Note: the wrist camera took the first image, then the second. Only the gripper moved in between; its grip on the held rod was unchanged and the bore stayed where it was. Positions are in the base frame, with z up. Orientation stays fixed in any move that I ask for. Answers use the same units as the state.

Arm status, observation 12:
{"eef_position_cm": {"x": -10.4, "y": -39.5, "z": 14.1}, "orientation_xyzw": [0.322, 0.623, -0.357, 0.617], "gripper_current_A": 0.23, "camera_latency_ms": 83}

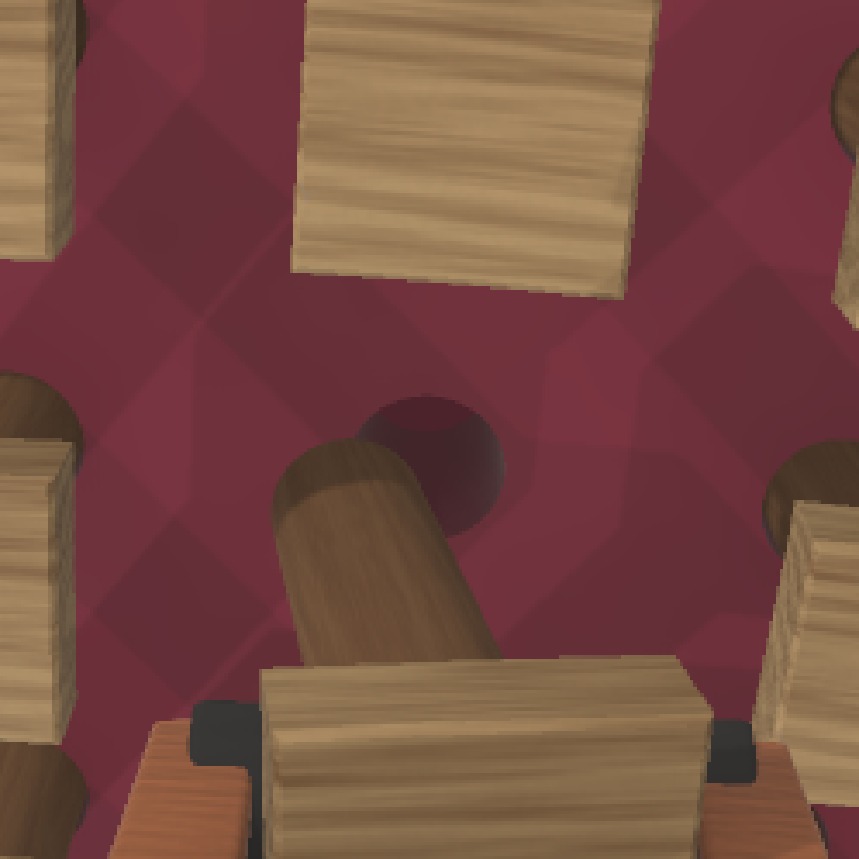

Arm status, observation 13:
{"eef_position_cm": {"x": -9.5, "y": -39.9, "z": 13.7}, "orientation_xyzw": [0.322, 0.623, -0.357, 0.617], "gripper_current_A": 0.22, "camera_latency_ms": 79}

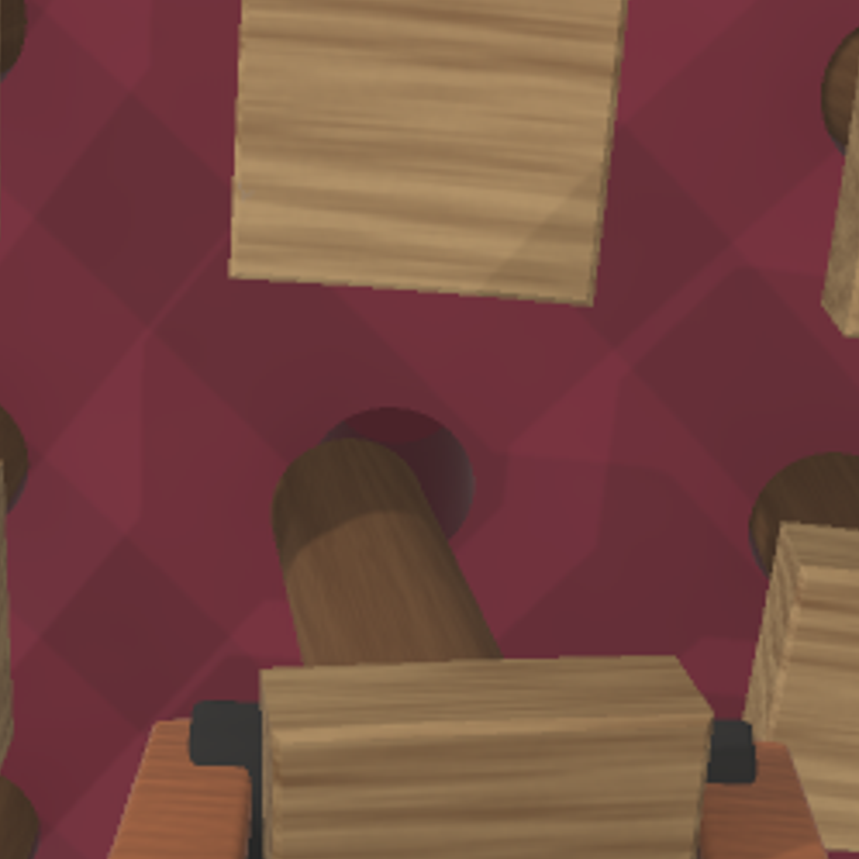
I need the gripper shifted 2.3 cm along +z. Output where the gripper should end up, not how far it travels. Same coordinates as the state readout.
{"x": -9.5, "y": -39.9, "z": 16.0}
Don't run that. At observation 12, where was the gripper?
{"x": -10.4, "y": -39.5, "z": 14.1}
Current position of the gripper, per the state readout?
{"x": -9.5, "y": -39.9, "z": 13.7}
